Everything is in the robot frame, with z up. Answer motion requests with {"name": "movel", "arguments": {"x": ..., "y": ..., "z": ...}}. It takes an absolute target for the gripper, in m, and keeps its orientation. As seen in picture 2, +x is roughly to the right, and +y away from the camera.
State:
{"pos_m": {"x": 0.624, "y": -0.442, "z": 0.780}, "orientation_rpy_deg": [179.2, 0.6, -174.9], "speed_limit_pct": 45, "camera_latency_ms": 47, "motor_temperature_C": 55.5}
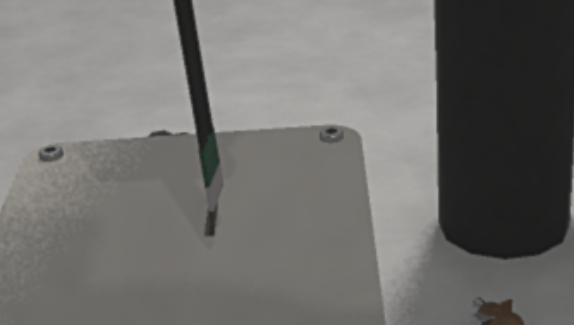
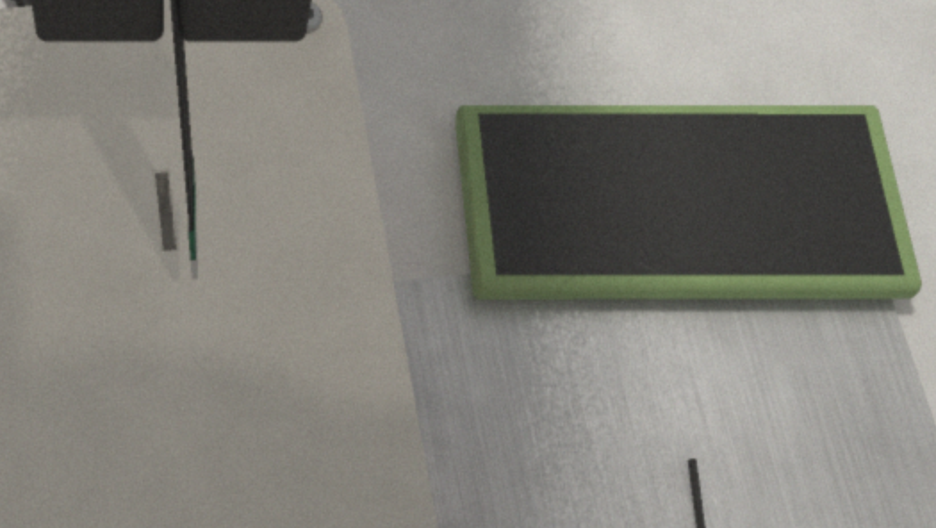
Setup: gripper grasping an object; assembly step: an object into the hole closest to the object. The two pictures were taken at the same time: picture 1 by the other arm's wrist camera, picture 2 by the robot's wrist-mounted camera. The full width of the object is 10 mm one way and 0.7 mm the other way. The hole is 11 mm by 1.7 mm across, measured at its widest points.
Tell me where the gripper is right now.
{"x": 0.624, "y": -0.442, "z": 0.780}
